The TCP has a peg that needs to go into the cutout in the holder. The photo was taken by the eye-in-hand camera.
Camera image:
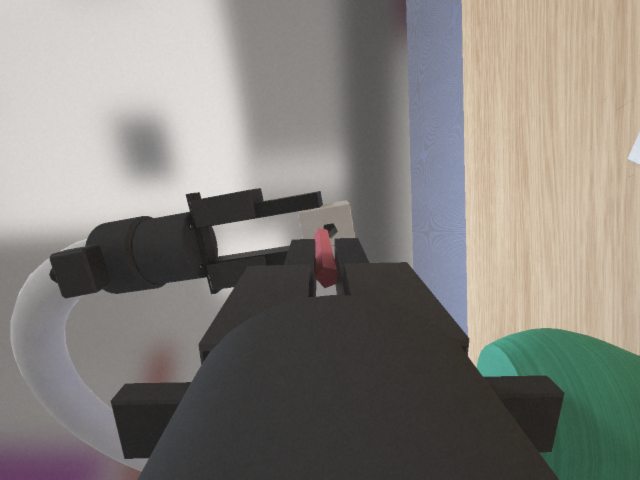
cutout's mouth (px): (329, 230)
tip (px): (321, 234)
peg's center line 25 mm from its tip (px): (322, 243)
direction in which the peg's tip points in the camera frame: [-0.01, -0.26, 0.97]
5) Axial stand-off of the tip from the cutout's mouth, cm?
Hard to tell when looking along the axis: about 1.4 to 3.9 cm. A side view would settle it.
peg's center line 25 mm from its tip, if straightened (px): (321, 241)
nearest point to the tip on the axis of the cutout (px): (330, 234)
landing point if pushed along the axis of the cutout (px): (321, 231)
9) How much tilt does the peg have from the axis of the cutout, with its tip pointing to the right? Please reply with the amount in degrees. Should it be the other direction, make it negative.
-2
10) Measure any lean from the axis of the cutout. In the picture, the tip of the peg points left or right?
left
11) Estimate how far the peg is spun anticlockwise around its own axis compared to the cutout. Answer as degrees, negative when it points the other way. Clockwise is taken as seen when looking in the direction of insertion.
-24
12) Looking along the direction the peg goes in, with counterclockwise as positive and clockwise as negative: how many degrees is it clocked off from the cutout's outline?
-24°
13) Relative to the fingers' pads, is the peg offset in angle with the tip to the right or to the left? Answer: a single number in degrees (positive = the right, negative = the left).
-1
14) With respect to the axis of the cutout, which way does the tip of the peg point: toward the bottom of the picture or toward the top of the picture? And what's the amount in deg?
up, 3 degrees
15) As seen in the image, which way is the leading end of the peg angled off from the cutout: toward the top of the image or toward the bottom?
top
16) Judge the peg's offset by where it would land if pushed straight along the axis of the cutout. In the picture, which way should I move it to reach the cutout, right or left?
right
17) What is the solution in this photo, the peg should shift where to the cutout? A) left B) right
B
